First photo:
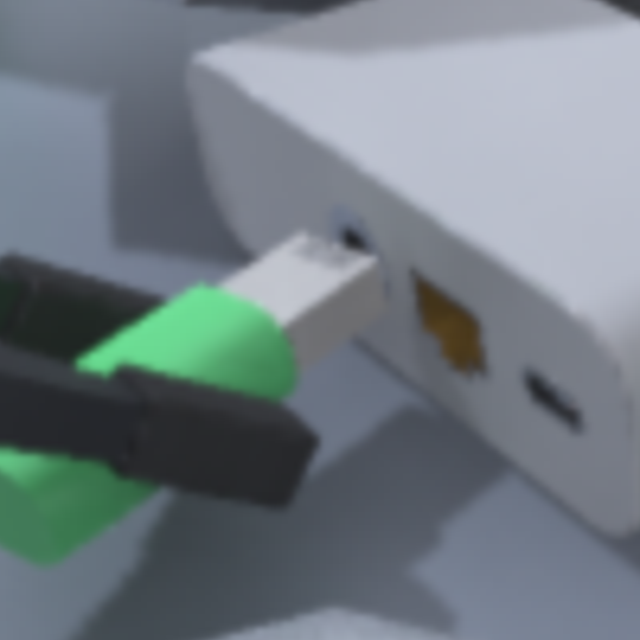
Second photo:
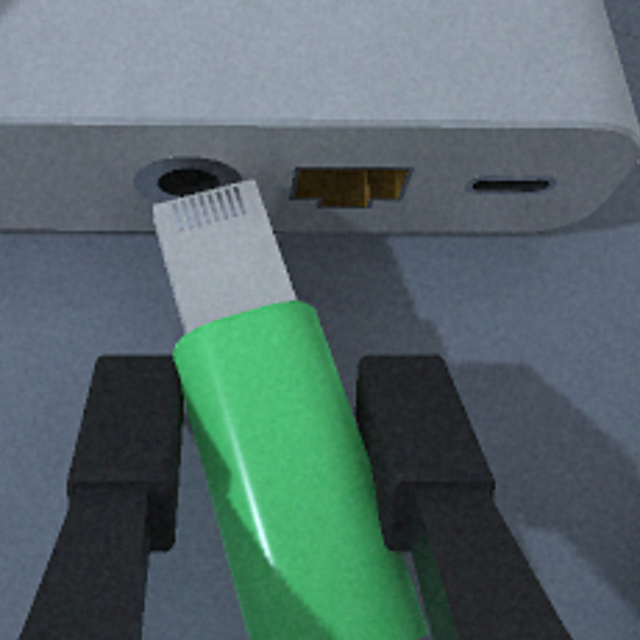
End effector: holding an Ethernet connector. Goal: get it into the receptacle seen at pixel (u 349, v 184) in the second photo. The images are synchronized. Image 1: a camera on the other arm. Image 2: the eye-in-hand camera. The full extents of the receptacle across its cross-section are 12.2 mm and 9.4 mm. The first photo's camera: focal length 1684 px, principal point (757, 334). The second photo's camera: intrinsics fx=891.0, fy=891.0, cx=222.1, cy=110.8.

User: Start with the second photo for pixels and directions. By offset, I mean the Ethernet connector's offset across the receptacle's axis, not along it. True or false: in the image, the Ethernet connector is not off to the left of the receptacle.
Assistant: False

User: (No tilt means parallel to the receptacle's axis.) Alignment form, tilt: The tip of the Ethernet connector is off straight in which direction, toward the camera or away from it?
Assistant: The tip is off straight by 2° toward the camera.

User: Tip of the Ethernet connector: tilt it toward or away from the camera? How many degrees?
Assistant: Away, 2°

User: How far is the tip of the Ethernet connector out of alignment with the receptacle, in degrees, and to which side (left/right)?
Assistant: 16 degrees, left

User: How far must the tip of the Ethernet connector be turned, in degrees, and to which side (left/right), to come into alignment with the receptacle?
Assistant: 16 degrees, right

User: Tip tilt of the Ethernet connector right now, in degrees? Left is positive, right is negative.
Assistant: +16°

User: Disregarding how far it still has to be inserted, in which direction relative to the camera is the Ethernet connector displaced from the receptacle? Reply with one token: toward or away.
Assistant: toward

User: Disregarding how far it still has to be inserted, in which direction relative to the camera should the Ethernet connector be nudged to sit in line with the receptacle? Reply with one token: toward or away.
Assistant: away
